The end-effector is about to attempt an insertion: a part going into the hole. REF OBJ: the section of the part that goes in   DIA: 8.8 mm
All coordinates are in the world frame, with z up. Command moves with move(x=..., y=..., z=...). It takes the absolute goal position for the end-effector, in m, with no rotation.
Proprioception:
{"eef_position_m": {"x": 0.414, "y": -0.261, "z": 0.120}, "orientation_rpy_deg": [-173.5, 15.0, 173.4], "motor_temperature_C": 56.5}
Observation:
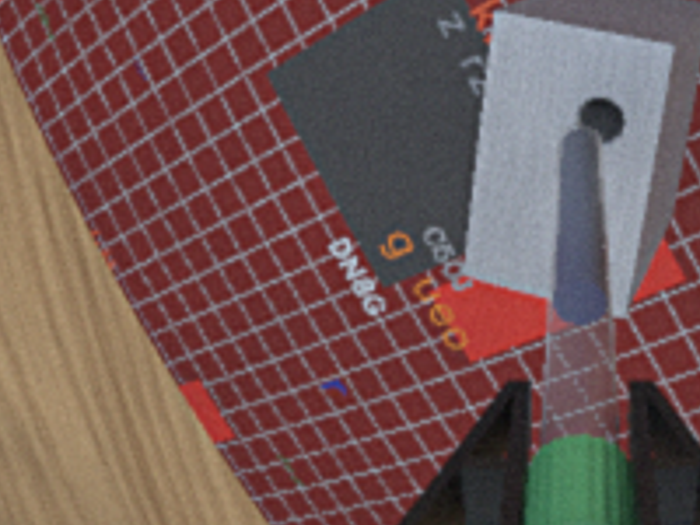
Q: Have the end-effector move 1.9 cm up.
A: move(x=0.414, y=-0.261, z=0.139)
